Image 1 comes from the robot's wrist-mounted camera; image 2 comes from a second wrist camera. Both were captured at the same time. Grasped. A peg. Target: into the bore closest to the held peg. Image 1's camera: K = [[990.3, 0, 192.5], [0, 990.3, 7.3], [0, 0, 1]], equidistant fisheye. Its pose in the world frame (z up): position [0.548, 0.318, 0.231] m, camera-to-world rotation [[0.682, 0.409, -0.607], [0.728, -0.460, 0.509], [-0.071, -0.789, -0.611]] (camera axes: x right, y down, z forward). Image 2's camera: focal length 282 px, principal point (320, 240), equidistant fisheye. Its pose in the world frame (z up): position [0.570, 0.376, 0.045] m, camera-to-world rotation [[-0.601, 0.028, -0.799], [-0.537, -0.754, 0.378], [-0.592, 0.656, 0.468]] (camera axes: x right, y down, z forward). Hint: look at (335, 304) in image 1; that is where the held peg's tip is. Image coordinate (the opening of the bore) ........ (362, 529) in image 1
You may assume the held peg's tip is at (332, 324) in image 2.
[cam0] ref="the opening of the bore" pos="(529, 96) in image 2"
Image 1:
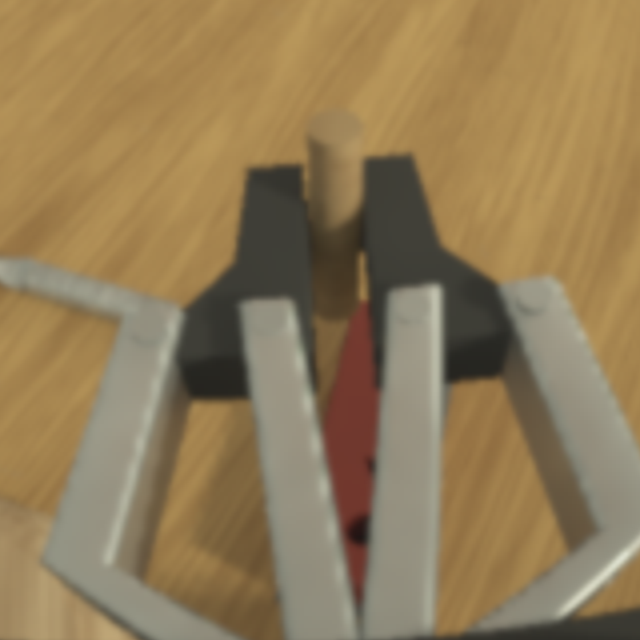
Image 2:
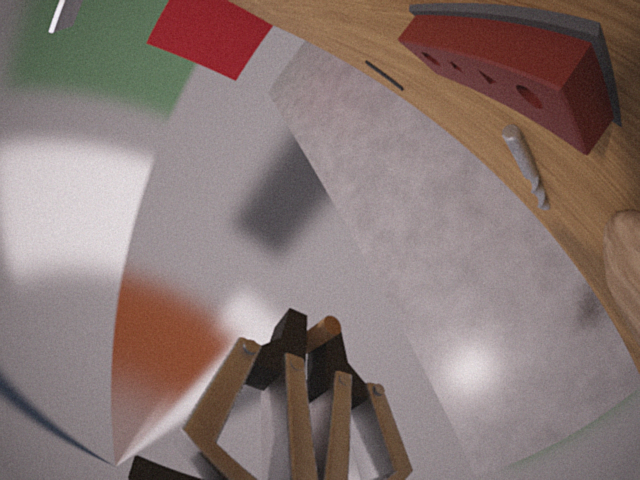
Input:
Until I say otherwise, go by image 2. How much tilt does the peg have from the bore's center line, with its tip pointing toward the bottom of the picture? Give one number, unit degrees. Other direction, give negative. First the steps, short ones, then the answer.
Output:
Tip at (332, 324)
10 mm back along its center line: (316, 336)
If it were straight, that would be at (317, 338)
The difference has a component of 2.4 px toward the top of the picture
At about 2.71 px/mm, that's 2.4 / 2.71 = 0.9 mm
Its tail end leans asin(0.9 / 10) = 5° that way, so its tip points toward the bottom of the picture
Final answer: 5
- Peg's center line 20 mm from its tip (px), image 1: (335, 210)
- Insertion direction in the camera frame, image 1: [0.15, 0.80, 0.59]
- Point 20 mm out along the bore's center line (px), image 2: (482, 156)
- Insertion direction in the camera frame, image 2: [0.53, -0.68, -0.51]
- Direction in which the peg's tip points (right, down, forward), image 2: [0.56, -0.61, -0.56]
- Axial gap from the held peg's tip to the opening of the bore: 89.8 mm
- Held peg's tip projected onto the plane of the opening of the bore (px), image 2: (536, 105)
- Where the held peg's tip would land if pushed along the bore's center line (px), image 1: (349, 530)

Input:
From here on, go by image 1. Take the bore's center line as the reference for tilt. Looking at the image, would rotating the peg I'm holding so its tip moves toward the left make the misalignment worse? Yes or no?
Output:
Yes
